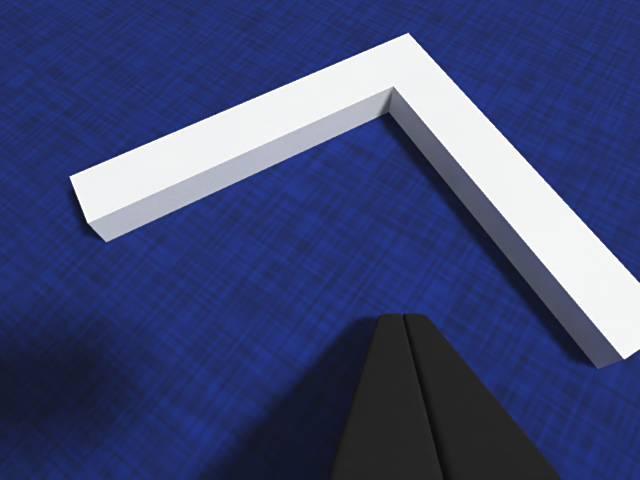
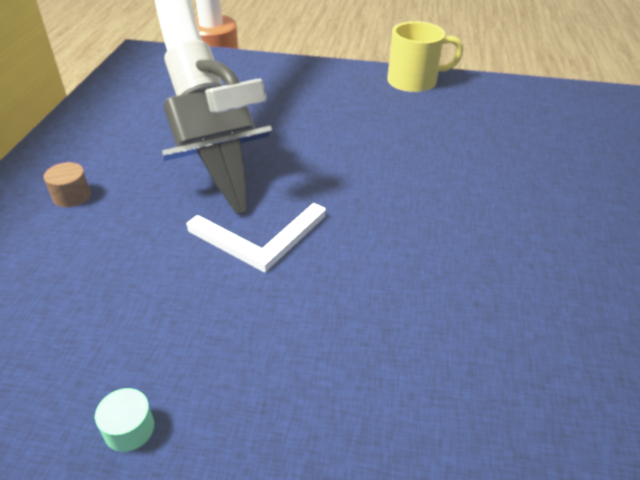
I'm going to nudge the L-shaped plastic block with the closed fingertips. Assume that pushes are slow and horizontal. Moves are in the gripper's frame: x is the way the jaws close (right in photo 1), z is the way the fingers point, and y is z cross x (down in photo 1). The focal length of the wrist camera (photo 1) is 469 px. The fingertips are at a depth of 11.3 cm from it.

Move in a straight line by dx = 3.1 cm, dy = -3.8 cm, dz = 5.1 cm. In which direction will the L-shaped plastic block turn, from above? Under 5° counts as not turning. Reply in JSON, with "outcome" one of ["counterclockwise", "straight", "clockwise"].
{"outcome": "counterclockwise"}
